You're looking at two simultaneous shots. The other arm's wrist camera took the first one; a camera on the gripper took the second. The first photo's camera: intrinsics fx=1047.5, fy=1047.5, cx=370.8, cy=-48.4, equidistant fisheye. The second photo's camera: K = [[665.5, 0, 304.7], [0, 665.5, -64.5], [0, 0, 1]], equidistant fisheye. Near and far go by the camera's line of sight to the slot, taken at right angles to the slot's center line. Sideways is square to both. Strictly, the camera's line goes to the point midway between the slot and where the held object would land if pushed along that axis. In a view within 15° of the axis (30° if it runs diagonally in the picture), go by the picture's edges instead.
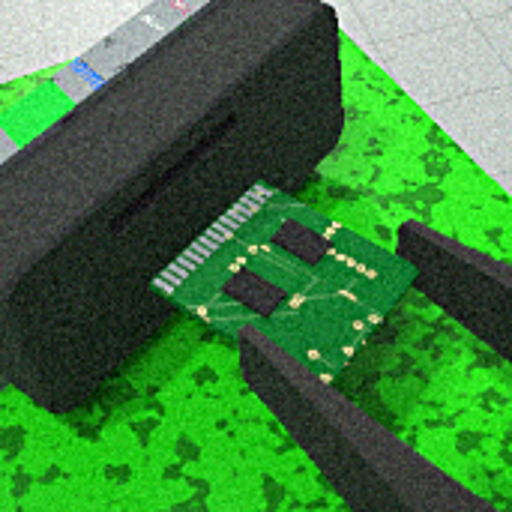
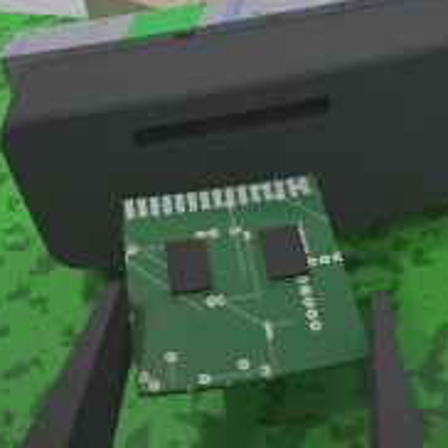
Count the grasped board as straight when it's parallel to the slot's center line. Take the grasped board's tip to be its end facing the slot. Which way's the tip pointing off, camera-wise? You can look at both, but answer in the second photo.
Toward the camera.
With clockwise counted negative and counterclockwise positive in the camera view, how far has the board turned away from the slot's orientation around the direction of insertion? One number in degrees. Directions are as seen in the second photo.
-5°
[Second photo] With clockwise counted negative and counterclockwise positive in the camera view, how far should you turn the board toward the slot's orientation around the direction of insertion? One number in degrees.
+5°
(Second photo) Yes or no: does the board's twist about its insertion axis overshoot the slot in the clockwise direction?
Yes
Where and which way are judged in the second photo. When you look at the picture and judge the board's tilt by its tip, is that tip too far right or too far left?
The tip is too far left.
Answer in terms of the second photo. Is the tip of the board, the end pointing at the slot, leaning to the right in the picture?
No
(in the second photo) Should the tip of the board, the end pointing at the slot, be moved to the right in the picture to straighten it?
Yes
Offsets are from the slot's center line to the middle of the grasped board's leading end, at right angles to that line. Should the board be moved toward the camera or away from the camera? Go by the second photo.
toward the camera
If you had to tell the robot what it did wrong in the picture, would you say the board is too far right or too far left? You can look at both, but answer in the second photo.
I'd say it's too far left.
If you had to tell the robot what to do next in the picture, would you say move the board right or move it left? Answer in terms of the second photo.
I'd say move it right.
